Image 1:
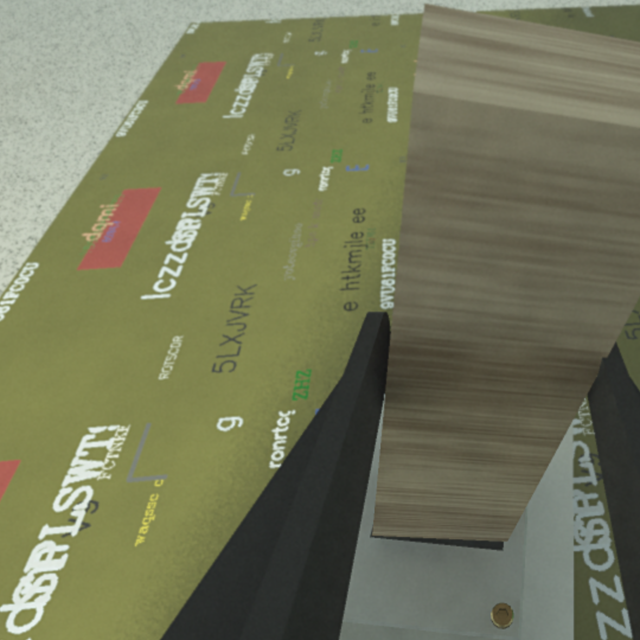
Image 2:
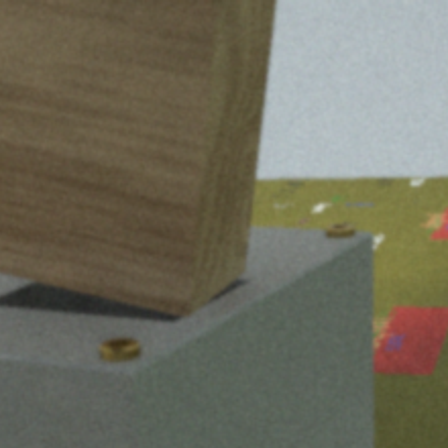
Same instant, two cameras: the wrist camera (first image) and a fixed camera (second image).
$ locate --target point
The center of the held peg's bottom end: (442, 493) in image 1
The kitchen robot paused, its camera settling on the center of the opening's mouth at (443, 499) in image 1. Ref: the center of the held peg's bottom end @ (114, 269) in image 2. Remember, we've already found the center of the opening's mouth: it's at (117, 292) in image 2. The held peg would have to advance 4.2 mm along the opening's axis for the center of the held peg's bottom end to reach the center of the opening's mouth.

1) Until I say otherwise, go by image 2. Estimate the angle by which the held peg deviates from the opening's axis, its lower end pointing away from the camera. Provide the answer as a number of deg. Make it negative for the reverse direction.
6
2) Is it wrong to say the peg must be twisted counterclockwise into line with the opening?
Yes
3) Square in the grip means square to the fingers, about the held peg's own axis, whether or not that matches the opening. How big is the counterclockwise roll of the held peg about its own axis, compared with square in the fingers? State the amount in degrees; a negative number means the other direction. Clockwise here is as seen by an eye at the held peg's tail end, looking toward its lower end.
1
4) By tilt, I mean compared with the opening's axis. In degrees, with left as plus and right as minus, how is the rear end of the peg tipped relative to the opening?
-9°
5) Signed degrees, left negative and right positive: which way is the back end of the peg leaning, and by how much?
+9°
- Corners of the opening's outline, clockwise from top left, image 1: (390, 453), (510, 464), (503, 550), (369, 537)
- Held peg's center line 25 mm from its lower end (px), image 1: (453, 454)
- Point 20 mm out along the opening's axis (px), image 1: (439, 468)
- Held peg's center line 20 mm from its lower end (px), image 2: (120, 158)
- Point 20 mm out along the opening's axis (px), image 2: (105, 180)
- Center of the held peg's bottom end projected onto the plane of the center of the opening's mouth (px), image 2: (116, 292)
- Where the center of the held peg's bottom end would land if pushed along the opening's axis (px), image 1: (443, 499)
